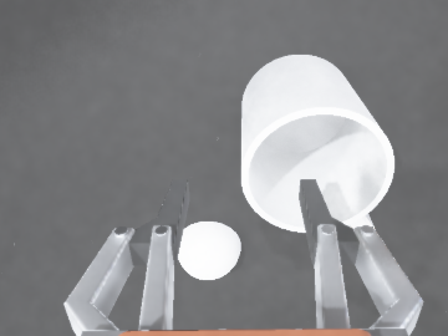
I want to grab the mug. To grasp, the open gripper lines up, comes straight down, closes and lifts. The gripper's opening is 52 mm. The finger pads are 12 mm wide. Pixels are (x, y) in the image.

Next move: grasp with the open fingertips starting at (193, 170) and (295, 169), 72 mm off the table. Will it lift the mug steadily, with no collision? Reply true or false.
true
